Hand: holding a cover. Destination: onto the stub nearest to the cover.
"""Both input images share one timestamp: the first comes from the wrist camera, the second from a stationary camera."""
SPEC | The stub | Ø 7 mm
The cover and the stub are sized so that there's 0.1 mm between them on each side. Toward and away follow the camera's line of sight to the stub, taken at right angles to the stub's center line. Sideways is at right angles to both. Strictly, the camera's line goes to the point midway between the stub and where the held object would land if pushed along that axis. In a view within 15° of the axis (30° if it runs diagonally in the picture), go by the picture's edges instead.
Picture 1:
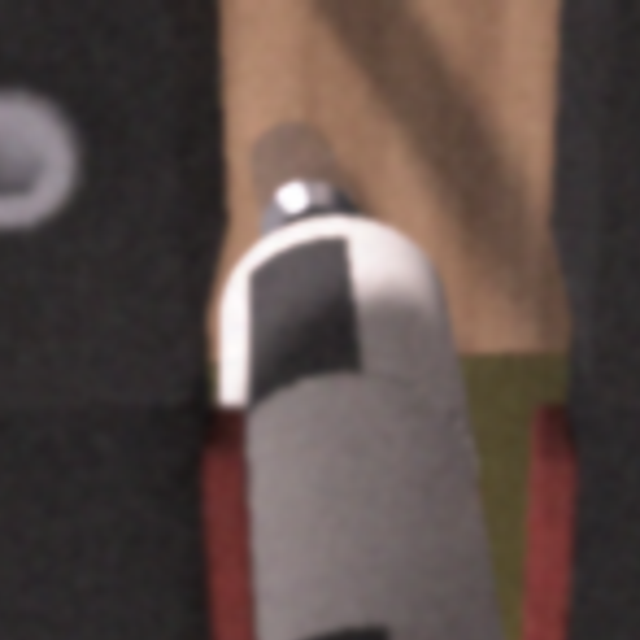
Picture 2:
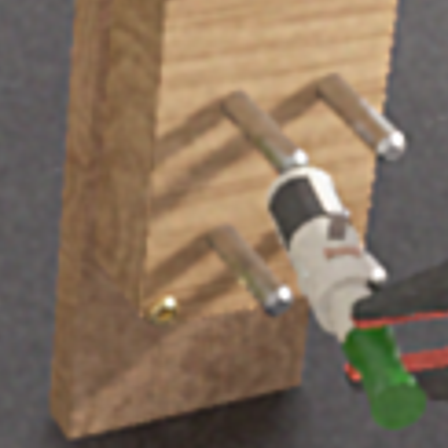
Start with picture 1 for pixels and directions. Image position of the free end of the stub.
(313, 234)
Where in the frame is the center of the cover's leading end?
(335, 314)
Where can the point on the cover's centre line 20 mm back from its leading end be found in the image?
(349, 485)
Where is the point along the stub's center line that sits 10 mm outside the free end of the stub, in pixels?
(322, 268)
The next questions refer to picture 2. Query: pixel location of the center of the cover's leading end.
(299, 197)
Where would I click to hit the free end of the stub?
(297, 171)
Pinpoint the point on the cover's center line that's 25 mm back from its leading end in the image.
(329, 261)
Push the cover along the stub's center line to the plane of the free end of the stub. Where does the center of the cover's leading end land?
(281, 177)
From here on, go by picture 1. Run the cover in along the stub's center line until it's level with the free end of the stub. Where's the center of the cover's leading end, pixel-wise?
(326, 284)
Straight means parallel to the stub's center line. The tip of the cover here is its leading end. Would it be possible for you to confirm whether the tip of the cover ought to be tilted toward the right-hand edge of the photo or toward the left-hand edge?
It ought to be tilted toward the left-hand edge.
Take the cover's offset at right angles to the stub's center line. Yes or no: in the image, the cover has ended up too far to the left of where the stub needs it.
No
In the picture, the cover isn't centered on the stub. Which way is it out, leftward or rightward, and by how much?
Rightward, 0.9 mm
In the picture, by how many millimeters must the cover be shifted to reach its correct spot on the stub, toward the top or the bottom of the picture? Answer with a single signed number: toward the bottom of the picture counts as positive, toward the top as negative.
-3.7 mm
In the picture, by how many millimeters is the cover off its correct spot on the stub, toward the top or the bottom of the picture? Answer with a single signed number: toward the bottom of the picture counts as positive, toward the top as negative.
+3.7 mm
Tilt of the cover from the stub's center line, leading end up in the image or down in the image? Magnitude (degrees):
14° up
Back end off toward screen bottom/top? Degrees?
Toward screen bottom, 14°
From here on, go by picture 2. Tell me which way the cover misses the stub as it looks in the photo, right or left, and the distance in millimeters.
Left, 3.4 millimeters
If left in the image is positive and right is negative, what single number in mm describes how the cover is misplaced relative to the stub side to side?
+3.4 mm
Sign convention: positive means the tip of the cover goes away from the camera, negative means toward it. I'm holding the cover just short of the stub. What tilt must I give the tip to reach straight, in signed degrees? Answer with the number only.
-10
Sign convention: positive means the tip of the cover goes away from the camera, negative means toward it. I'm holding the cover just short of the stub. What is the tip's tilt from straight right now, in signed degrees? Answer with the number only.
10
